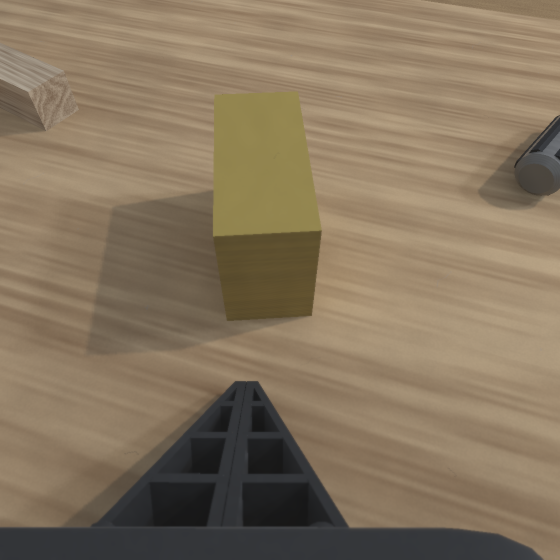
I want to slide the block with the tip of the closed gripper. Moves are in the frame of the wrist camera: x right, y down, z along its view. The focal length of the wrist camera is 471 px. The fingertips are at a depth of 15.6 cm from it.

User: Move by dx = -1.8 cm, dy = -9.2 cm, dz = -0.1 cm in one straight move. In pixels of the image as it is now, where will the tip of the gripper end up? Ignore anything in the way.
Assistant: [191, 109]

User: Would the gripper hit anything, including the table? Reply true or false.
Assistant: true

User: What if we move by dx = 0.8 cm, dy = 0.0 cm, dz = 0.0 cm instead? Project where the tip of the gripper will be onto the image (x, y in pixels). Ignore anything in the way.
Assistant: [272, 388]

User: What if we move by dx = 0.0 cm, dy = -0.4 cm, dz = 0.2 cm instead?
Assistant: [247, 375]

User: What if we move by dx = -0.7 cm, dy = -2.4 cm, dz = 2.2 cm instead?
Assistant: [231, 310]

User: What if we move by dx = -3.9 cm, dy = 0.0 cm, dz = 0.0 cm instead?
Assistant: [128, 388]
